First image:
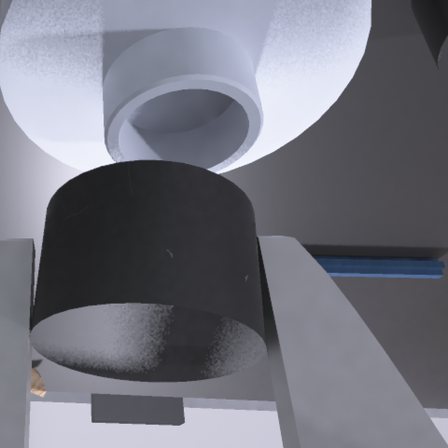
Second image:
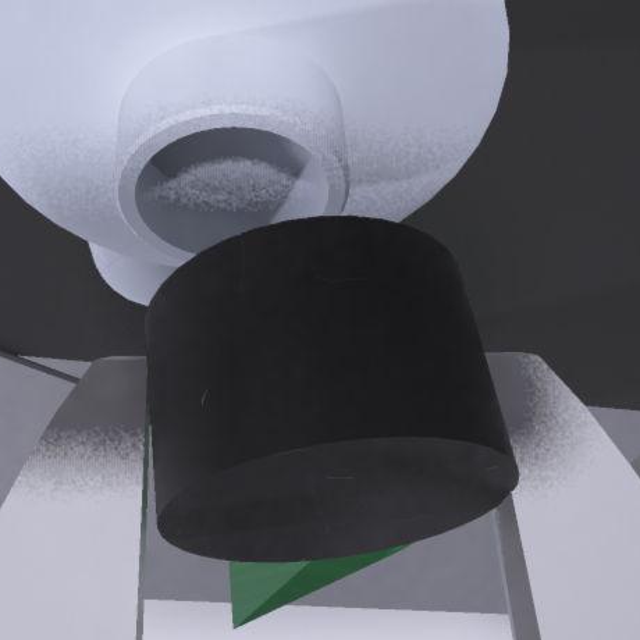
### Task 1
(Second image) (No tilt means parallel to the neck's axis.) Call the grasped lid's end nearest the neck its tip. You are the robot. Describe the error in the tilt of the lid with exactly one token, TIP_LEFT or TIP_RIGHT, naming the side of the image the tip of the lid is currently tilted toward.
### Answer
TIP_LEFT

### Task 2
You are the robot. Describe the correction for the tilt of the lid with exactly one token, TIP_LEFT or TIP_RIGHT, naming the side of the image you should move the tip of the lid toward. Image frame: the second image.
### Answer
TIP_RIGHT

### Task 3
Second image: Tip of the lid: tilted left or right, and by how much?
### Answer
Left by 5°

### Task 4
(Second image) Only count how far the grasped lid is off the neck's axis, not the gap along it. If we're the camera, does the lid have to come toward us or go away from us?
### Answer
away from us

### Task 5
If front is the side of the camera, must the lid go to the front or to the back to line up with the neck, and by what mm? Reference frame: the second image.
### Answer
To the back, 0.7 mm.

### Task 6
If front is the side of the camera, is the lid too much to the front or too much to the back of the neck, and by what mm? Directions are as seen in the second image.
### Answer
Too much to the front, 0.7 mm.

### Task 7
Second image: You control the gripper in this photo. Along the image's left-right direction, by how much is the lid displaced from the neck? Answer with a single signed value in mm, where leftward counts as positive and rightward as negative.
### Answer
-7.7 mm

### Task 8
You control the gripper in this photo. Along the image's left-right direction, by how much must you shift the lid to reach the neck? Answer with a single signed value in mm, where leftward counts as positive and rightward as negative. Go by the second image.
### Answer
+7.7 mm
